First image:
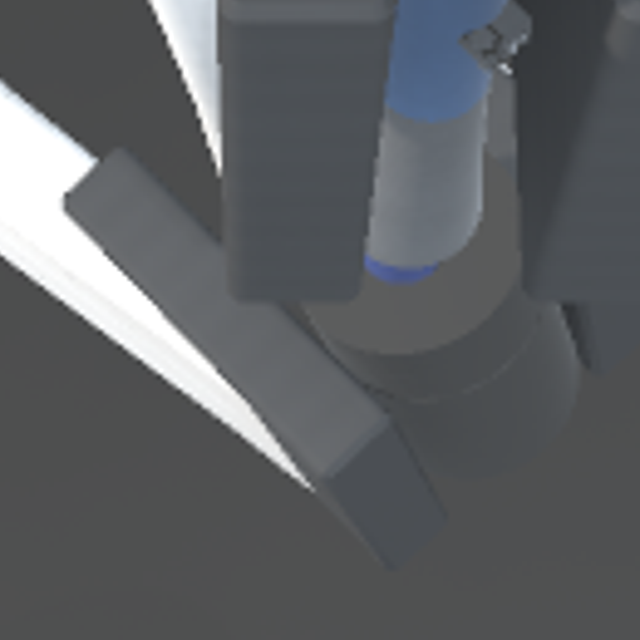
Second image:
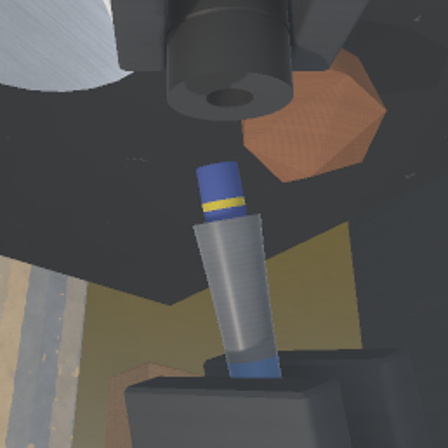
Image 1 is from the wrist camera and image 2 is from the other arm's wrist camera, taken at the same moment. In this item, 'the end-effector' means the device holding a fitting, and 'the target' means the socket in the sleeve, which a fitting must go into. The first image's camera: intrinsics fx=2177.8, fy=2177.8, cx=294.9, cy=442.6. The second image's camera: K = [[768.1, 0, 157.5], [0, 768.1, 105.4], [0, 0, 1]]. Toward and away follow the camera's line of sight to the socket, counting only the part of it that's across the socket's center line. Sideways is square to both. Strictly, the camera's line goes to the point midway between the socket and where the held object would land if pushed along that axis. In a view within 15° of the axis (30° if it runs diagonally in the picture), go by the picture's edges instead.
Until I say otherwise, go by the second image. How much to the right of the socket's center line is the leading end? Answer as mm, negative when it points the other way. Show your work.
Leading end at [216, 165], socket at [229, 98]
Gap along the axis ≈ 7.0 mm
Pushed straight in, it lands at [214, 109]
Its miss has a component of 15.5 px left
Scale that way ≈ 8.46 px/mm
Offset = 15.5 / 8.46 = 1.8 mm
Answer: -1.8
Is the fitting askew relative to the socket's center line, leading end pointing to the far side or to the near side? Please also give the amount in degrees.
Near side, 13 degrees
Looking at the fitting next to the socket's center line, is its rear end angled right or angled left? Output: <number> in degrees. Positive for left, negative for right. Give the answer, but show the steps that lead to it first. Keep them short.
Leading end at [216, 165]
20 mm back along its center line: [248, 339]
If it were straight, that would be at [221, 343]
The difference has a component of 27.6 px right
At about 9.13 px/mm, that's 27.6 / 9.13 = 3.0 mm
Its rear end leans asin(3.0 / 20) = 9° that way, so its leading end points left
Answer: -9
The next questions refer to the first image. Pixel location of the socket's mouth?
[405, 239]
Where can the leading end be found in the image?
[400, 245]
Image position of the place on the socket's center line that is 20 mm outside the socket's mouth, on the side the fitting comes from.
[326, 80]
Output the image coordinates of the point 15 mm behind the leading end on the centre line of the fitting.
[419, 130]
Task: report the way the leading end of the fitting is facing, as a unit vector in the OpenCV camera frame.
[-0.02, 0.29, 0.96]
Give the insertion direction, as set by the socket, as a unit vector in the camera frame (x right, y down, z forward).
[0.25, 0.32, 0.91]
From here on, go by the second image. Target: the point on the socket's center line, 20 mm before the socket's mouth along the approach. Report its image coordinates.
[236, 271]
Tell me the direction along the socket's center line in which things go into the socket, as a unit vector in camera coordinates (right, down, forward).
[0.00, -0.93, 0.38]
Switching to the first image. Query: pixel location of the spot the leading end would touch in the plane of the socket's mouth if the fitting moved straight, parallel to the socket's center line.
[424, 293]
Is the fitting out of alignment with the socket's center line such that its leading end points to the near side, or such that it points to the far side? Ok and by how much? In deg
Far side, 8 degrees
